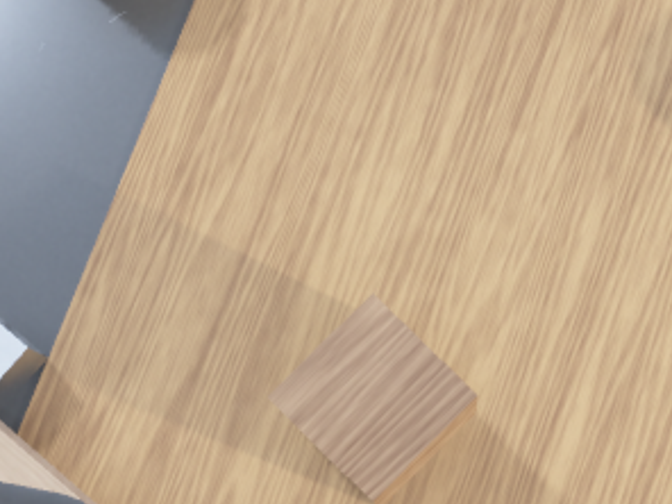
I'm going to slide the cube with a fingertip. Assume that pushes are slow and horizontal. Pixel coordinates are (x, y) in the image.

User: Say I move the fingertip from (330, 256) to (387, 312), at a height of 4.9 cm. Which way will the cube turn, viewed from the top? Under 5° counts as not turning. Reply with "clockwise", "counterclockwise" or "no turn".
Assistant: clockwise
